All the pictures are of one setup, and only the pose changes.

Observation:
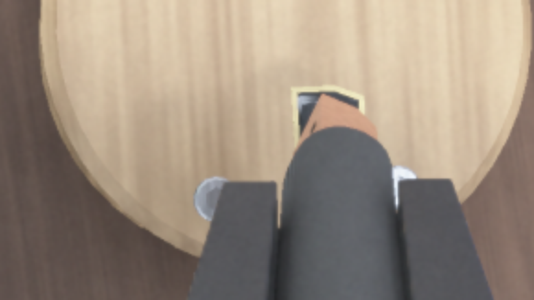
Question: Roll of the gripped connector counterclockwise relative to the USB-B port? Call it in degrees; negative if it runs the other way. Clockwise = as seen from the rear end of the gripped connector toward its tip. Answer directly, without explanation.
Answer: -25

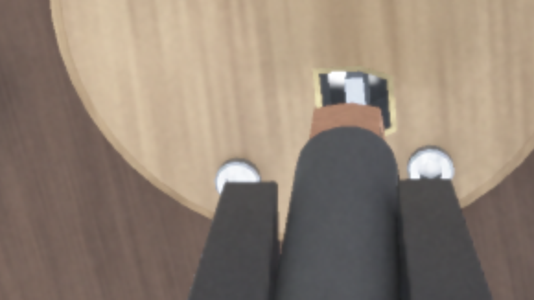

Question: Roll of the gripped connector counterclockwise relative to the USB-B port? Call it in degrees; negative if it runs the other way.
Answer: 5

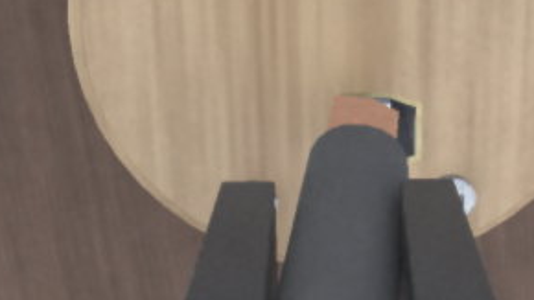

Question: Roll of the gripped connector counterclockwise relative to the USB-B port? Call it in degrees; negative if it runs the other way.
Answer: -6

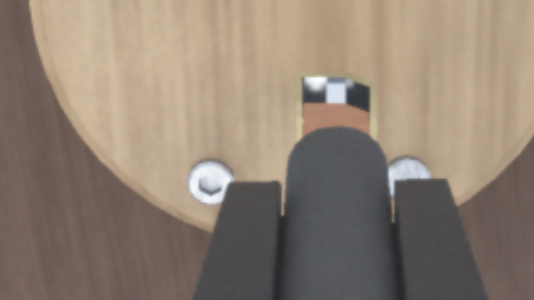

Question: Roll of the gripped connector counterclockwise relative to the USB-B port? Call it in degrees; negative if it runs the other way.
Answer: 0

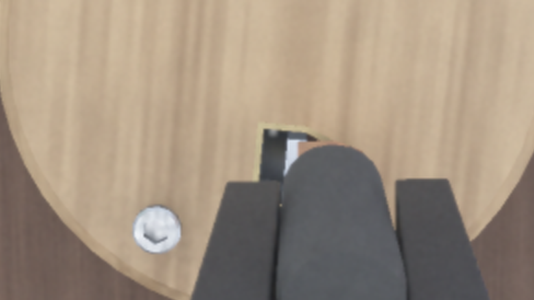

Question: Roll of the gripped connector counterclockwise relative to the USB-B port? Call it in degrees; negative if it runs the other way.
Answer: 7

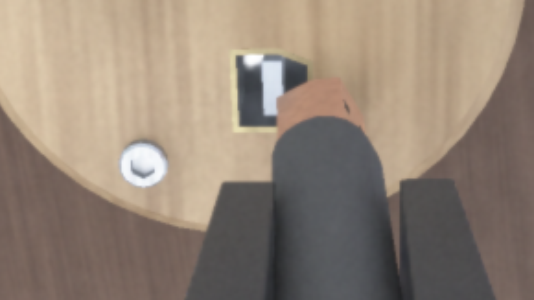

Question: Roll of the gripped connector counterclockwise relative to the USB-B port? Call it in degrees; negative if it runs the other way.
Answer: 28

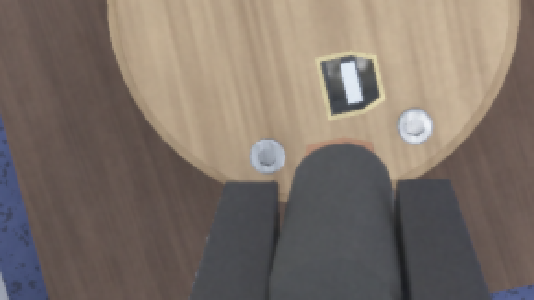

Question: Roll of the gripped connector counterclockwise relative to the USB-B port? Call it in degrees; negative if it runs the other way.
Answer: 0

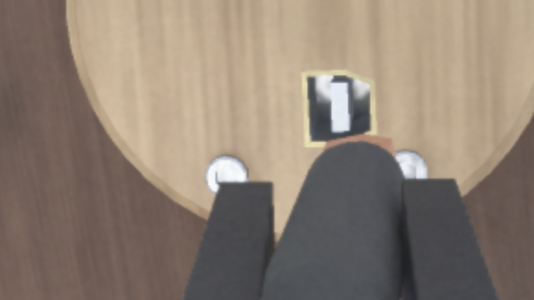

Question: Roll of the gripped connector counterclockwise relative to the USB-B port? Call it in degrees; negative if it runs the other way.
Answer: 11
